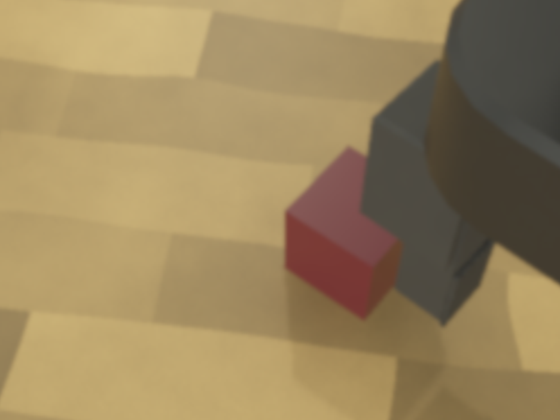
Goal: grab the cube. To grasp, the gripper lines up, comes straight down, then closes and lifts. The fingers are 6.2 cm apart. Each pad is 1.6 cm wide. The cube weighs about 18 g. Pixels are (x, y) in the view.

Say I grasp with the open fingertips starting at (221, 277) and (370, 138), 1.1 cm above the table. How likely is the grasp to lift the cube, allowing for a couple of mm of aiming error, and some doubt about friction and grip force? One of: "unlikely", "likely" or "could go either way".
could go either way
